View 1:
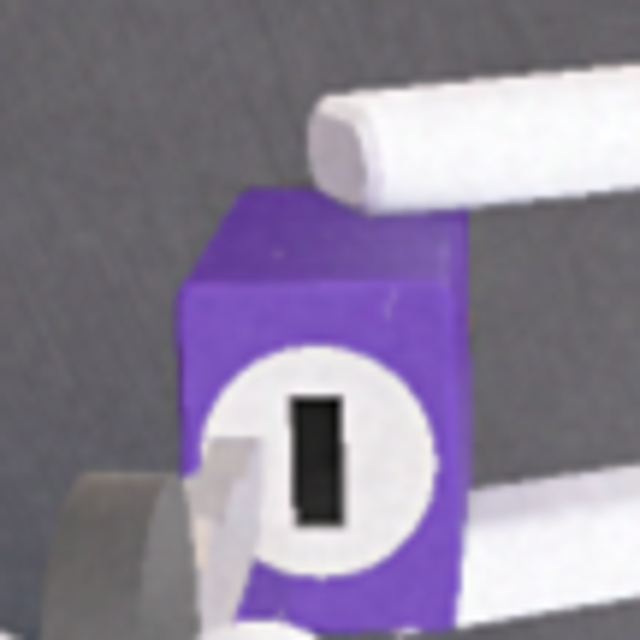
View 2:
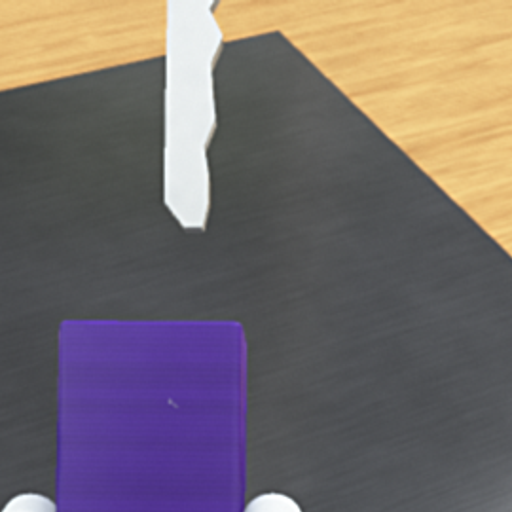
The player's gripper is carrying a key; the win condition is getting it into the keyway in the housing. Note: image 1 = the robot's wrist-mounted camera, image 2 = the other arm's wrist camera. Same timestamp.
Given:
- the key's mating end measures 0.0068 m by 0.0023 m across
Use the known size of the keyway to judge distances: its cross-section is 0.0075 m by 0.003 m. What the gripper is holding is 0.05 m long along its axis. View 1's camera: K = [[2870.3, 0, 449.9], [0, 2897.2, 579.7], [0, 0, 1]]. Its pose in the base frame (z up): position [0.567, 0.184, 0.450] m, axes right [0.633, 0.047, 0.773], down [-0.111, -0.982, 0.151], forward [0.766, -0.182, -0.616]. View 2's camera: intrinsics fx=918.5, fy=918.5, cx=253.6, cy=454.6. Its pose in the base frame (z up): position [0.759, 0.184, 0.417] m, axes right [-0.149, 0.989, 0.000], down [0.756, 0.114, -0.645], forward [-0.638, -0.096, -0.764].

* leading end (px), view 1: (240, 456)
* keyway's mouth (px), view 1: (318, 462)
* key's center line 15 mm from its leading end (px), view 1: (208, 538)
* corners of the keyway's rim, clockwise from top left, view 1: (287, 394), (343, 394), (347, 529), (292, 530)
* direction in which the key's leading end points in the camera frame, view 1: [0.03, -0.28, 0.96]
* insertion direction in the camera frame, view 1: [0.03, -0.28, 0.96]
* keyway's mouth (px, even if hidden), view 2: (158, 333)
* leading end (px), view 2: (194, 229)
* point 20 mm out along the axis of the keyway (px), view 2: (161, 159)
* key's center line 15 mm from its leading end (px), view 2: (196, 103)
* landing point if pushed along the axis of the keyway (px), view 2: (192, 337)
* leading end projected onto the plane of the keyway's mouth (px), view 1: (263, 398)

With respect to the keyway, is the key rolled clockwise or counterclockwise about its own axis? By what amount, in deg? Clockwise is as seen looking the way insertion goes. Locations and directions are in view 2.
0°

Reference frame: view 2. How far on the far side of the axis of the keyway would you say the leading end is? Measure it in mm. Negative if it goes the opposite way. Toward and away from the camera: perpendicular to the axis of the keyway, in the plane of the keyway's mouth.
2.4

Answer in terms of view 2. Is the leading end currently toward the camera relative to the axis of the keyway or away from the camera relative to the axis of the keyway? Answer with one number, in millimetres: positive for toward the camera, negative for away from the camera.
-2.4

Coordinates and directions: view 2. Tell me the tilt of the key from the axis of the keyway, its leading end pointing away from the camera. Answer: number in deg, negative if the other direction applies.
0
